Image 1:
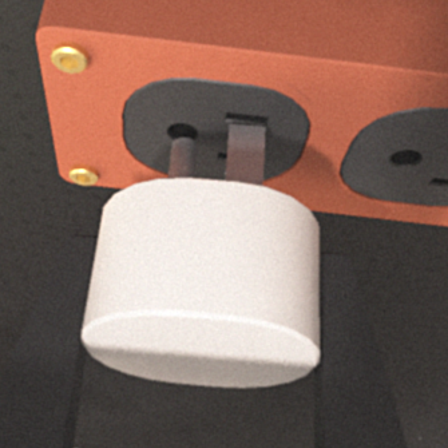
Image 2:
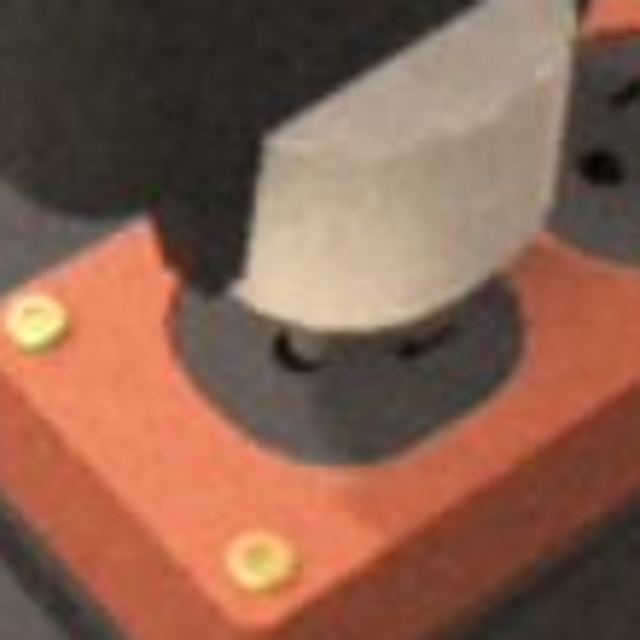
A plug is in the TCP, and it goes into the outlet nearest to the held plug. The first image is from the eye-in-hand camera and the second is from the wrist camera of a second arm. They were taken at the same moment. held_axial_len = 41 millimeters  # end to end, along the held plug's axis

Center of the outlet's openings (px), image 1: [214, 136]
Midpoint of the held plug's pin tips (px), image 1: [216, 145]
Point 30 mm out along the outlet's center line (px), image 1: [200, 285]
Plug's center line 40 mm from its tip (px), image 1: [199, 350]
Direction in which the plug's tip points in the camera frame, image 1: [0.09, -0.86, 0.50]
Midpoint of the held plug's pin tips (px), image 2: [357, 315]
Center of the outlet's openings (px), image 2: [346, 323]
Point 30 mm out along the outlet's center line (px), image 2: [367, 117]
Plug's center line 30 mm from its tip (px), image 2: [372, 100]
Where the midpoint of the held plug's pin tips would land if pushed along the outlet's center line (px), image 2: [356, 324]
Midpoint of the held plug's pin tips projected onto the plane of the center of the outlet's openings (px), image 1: [217, 139]
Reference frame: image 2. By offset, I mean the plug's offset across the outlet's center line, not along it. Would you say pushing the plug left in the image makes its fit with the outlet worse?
No
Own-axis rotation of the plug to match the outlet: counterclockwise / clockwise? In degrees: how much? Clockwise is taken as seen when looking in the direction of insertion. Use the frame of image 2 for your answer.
Clockwise, 4°
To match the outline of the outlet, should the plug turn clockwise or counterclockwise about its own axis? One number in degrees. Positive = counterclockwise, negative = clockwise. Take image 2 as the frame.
-4
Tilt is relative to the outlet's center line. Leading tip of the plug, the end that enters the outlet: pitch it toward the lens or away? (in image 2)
Away
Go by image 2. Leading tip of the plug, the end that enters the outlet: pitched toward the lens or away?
Toward the lens
